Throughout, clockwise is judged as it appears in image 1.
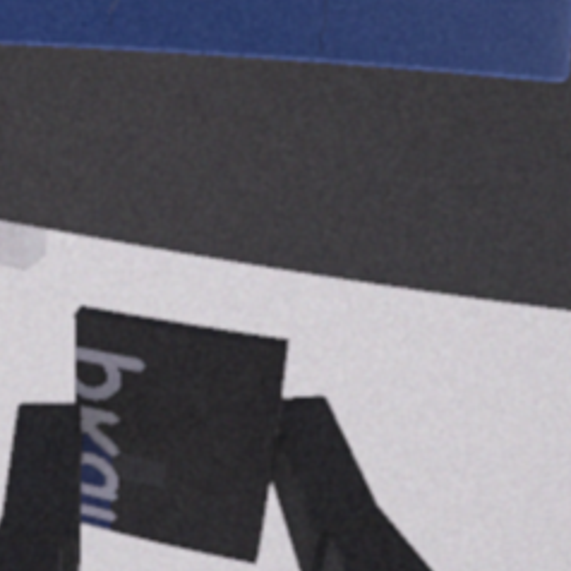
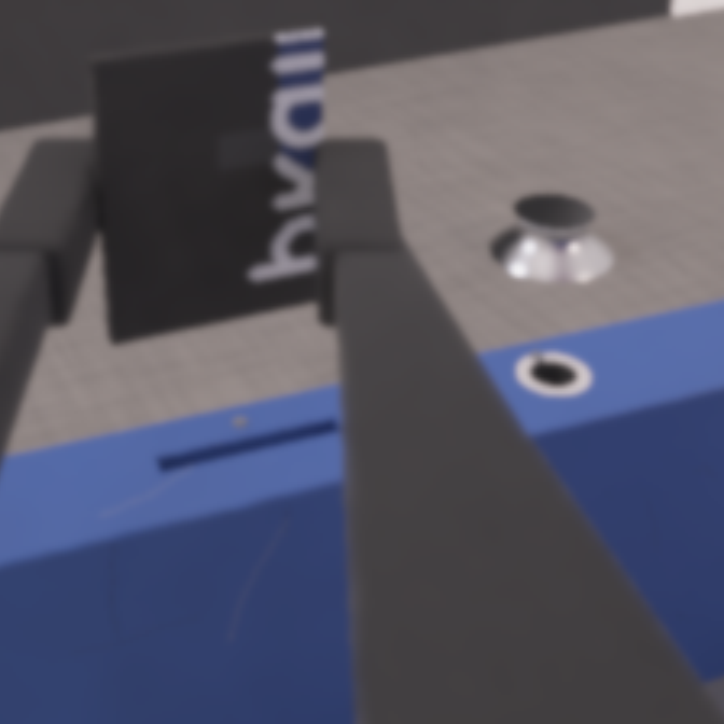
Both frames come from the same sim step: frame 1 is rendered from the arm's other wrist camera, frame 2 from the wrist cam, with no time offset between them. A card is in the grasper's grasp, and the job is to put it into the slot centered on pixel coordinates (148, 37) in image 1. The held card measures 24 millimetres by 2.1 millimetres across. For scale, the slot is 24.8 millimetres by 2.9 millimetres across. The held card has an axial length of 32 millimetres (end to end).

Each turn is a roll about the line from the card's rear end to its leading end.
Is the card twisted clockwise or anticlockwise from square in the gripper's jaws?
Clockwise
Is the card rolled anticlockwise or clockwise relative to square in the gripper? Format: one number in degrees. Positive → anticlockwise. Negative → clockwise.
-22
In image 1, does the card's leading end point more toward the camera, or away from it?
Toward
